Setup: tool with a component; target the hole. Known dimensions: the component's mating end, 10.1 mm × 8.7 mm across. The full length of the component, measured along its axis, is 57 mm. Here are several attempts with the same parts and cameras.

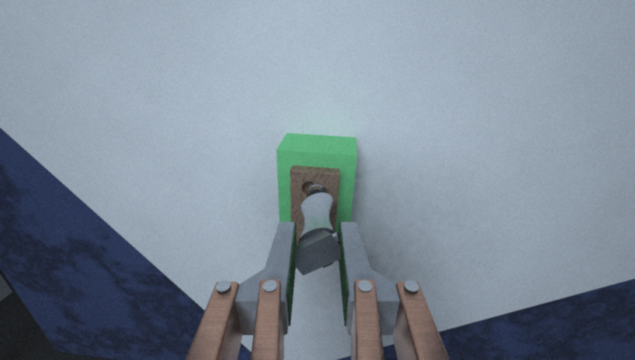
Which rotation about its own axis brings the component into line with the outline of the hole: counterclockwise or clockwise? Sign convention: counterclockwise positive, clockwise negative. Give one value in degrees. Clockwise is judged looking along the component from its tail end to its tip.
-33

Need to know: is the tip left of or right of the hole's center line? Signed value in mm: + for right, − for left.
4.2
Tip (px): [316, 188]

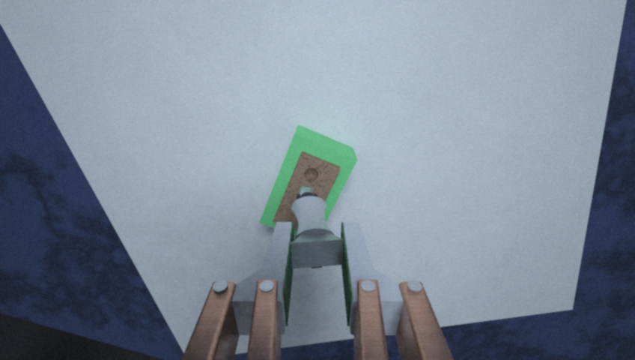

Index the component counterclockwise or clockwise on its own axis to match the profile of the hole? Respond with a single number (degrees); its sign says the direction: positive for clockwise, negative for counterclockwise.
23

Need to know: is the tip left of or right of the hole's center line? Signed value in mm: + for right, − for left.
-2.0

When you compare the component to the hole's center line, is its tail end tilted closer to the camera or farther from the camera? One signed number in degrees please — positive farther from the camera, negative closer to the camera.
2
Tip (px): [306, 191]

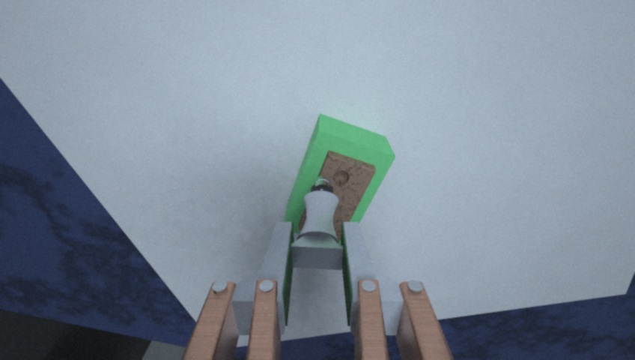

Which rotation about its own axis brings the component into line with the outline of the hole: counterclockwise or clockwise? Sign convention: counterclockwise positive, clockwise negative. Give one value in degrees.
-19

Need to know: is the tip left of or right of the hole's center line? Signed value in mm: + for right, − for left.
-10.6

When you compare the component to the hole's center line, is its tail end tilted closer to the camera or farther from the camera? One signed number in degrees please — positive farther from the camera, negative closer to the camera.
4
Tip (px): [322, 181]

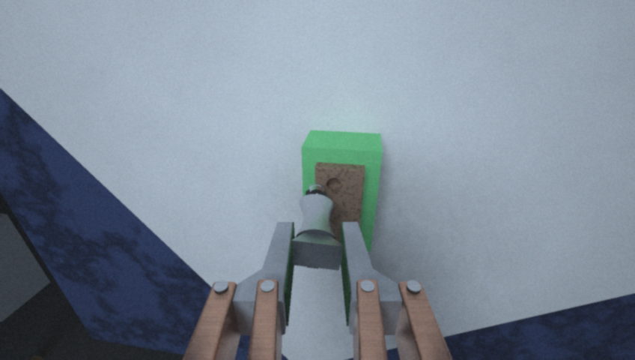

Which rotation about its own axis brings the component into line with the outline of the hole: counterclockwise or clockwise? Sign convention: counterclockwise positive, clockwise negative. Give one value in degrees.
9

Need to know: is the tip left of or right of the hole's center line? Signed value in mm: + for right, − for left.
-9.9

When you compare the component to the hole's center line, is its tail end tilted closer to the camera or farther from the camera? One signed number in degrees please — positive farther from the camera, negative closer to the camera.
-2
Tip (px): [316, 188]

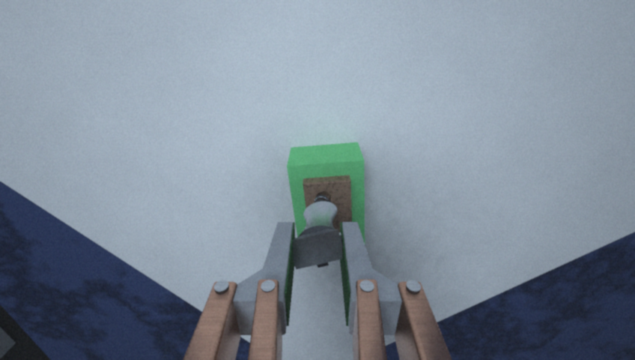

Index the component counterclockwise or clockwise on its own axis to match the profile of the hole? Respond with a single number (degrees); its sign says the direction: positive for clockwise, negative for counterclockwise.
12

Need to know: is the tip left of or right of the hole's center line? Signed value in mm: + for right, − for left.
-1.3

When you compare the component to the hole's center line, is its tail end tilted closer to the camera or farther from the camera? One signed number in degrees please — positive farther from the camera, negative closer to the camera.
-12
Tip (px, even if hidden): [321, 201]
